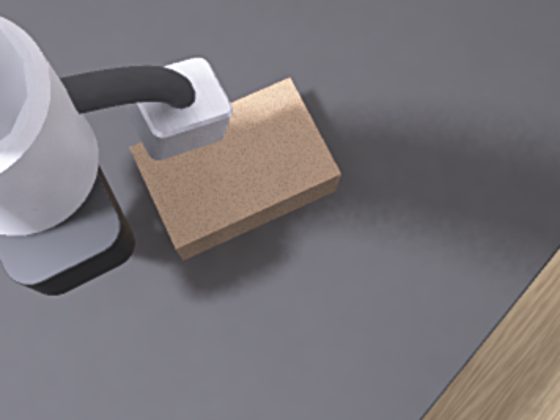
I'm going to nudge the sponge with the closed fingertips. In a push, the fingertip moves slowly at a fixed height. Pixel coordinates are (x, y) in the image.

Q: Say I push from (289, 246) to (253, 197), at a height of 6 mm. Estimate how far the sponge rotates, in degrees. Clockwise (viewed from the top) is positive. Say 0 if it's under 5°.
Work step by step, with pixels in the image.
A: In the image, it goes mostly up.
The center of mass is at (236, 170). Projected to the push's height, it's at (236, 175).
The push's line passes through the center of mass.
Pushing up, through the center of mass, slides it with almost no turn.
Answer: 0
